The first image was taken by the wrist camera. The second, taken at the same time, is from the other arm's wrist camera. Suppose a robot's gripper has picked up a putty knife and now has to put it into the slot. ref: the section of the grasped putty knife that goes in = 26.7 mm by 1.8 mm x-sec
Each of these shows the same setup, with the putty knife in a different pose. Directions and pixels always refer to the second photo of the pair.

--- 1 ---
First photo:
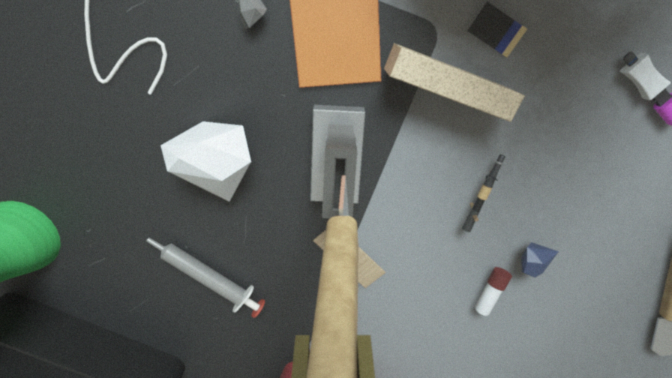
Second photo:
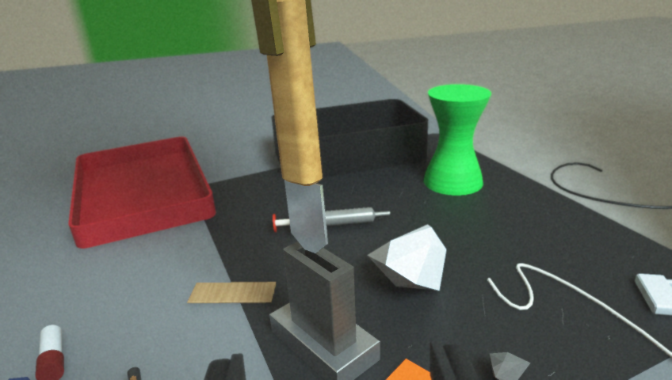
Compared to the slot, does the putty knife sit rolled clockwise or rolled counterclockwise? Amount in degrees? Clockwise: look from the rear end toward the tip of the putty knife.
counterclockwise, 7 degrees
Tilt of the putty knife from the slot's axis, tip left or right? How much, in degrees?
right, 1 degree
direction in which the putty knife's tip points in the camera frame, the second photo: [0.08, 0.93, 0.36]

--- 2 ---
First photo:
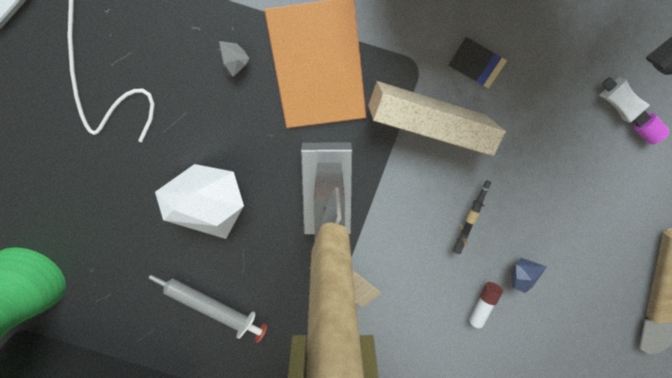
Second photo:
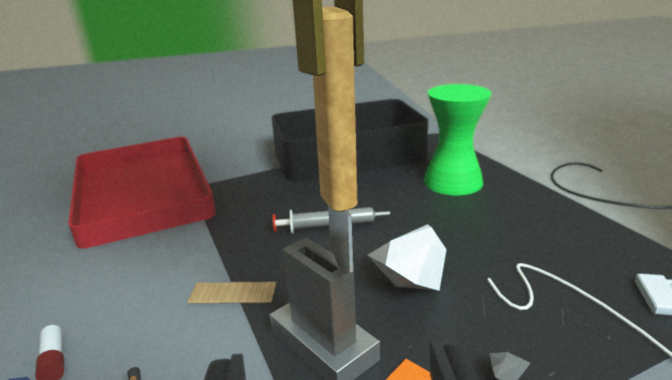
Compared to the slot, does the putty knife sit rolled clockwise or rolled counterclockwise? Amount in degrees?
clockwise, 19 degrees
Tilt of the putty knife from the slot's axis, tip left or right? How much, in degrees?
0 degrees
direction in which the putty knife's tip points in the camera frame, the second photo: [0.04, 0.88, 0.48]
